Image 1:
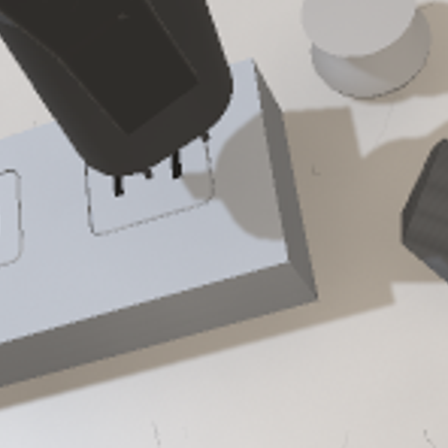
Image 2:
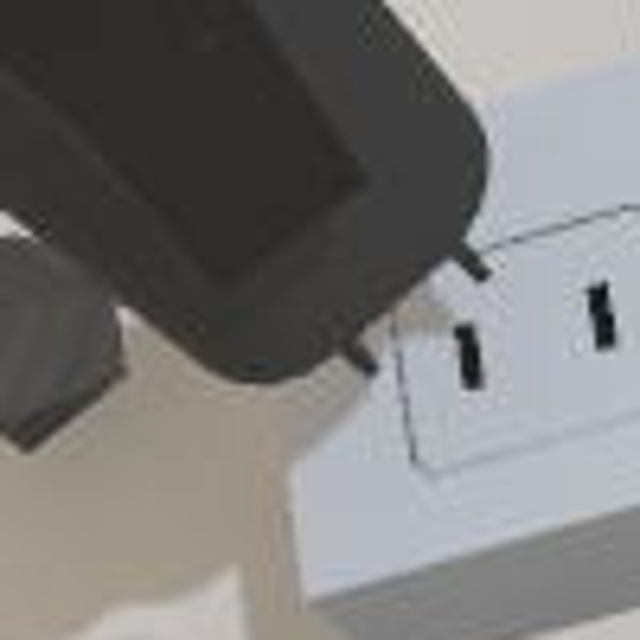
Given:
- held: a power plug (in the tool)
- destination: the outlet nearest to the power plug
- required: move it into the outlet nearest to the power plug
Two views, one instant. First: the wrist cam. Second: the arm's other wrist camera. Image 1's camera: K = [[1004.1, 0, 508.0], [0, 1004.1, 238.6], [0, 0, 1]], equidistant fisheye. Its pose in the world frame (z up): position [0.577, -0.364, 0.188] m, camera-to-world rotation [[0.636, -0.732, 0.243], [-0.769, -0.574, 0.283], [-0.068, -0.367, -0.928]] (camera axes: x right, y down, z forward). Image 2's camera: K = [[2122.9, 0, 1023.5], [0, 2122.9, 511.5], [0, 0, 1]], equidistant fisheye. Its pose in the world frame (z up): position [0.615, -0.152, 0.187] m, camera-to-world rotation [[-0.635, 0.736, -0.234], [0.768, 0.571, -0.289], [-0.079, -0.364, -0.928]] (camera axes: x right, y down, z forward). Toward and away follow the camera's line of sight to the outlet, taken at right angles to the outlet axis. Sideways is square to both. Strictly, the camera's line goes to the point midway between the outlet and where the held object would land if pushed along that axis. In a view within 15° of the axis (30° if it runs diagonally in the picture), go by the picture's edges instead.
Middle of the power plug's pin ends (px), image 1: (171, 148)
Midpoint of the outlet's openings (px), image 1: (146, 171)
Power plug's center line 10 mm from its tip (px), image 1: (158, 122)
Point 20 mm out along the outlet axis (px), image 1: (105, 124)
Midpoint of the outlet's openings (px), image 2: (535, 336)
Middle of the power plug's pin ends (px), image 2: (415, 306)
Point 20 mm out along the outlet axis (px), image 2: (467, 229)
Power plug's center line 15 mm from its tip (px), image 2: (336, 230)
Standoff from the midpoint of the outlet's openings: 8 mm
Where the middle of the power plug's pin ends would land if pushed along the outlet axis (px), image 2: (445, 346)
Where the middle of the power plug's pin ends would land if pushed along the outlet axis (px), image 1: (186, 167)
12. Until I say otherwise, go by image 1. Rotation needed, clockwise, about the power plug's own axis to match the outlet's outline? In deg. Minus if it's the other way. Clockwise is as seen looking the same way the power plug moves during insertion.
+23
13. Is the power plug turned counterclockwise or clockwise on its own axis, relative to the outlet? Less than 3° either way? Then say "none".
Counterclockwise
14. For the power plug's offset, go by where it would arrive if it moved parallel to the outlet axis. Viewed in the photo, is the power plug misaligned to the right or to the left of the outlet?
Right
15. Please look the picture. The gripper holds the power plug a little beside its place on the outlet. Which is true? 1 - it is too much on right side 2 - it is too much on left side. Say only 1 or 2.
1
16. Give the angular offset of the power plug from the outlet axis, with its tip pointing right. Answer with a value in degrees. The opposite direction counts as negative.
-6
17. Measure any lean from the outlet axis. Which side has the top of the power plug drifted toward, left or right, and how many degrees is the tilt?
Right, 6°
